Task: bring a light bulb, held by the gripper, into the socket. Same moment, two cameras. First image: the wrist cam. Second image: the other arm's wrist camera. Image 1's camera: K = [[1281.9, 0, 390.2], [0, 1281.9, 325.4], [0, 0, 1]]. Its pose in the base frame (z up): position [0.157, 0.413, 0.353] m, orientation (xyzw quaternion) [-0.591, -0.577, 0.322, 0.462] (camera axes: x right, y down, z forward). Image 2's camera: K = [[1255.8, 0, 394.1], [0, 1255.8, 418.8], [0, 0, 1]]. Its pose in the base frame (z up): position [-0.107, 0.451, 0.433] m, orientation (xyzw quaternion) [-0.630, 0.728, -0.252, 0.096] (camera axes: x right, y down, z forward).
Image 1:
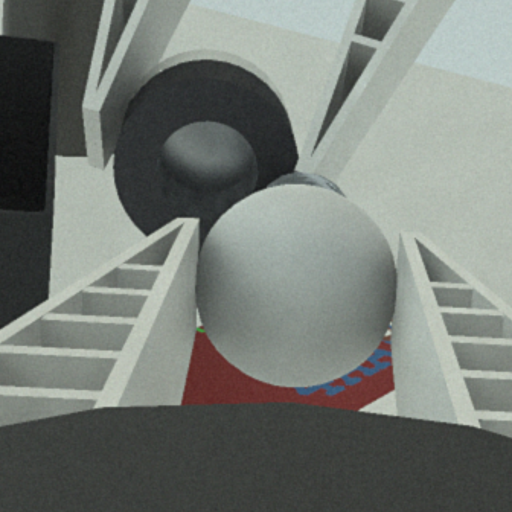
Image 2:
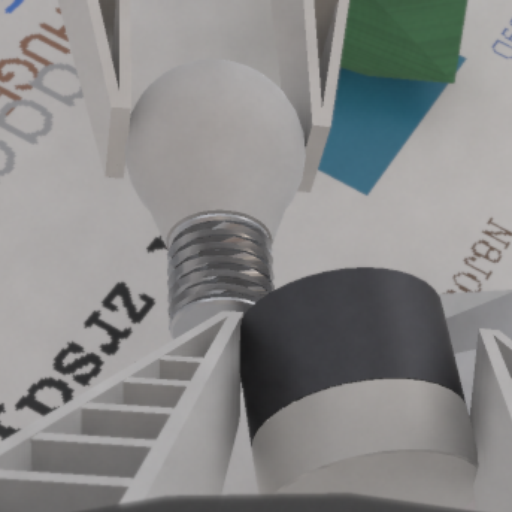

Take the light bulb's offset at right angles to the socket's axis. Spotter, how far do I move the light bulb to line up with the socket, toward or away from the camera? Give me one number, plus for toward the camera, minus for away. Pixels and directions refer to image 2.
+1.5 mm

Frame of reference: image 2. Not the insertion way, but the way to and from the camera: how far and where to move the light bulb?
1.5 mm closer to the camera

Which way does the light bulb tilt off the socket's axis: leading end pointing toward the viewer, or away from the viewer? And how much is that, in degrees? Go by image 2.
toward, 1.6°

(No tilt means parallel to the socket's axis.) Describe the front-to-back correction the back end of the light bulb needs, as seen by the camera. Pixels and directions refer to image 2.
Leaning toward the camera

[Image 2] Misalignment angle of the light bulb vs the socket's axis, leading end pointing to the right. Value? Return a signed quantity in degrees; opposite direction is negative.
-5.0
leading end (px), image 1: [302, 216]
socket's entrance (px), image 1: [207, 171]
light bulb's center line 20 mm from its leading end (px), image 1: [298, 261]
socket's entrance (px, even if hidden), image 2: [339, 327]
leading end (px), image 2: [223, 331]
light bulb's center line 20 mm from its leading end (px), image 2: [218, 206]
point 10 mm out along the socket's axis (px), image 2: [327, 262]
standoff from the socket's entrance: 3.2 mm
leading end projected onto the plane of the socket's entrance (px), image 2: [226, 352]
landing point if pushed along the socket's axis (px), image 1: [301, 210]
